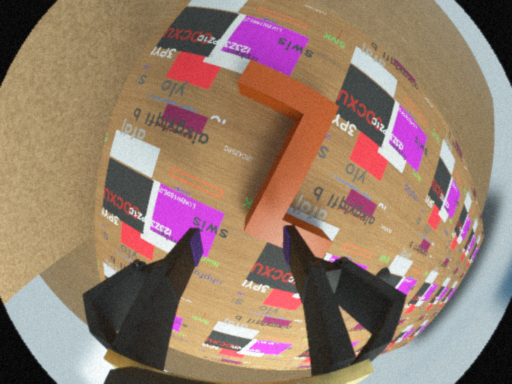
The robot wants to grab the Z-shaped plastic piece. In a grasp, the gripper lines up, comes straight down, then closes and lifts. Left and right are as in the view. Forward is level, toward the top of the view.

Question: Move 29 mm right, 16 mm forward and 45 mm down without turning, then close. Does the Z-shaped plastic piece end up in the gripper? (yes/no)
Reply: yes
